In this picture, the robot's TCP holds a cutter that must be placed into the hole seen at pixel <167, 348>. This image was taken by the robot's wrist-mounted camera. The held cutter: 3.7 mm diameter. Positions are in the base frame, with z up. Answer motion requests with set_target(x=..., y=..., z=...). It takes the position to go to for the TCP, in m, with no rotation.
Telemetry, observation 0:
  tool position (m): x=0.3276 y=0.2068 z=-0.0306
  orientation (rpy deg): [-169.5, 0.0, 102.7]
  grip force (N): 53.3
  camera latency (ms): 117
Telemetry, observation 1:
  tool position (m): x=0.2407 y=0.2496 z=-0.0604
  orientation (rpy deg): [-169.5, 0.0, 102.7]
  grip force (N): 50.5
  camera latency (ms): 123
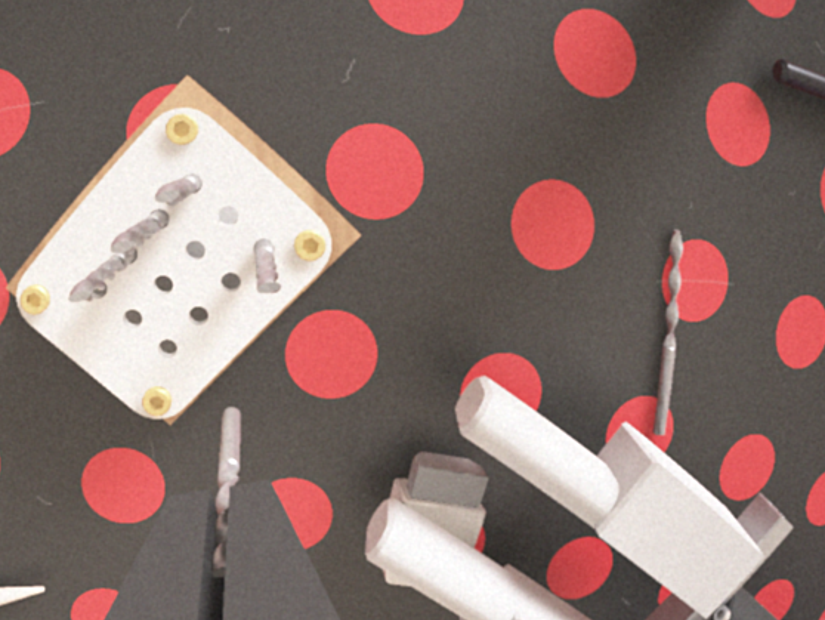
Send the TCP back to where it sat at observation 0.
set_target(x=0.3276, y=0.2068, z=-0.0306)
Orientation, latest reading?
[-169.5, 0.0, 102.7]
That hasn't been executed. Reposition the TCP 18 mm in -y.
set_target(x=0.2407, y=0.2316, z=-0.0604)
